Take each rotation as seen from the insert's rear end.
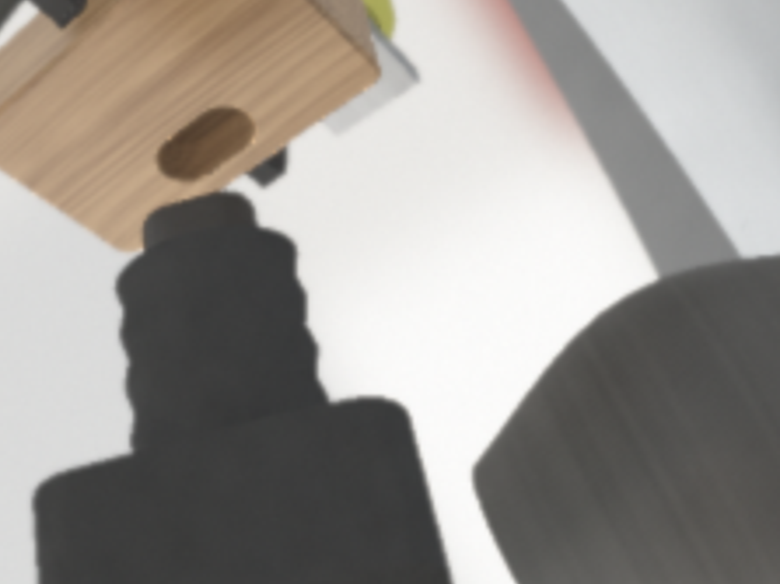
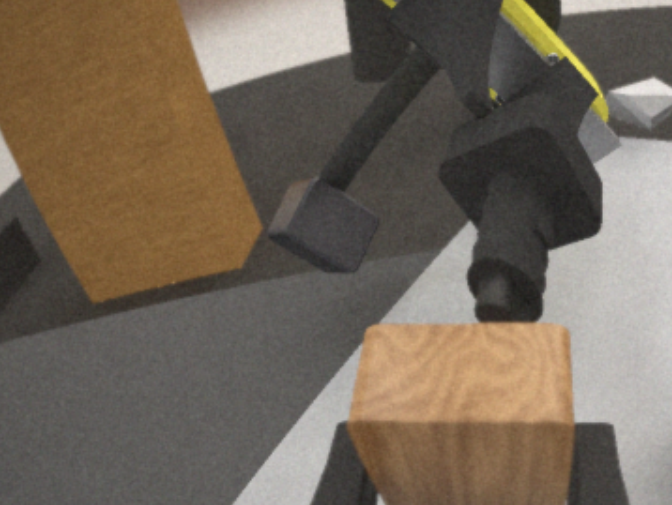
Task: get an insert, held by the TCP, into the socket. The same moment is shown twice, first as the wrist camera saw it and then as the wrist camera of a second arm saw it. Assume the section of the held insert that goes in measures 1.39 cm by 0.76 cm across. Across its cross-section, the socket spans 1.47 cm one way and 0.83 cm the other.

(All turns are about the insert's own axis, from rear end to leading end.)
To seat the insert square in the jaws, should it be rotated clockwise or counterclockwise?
clockwise
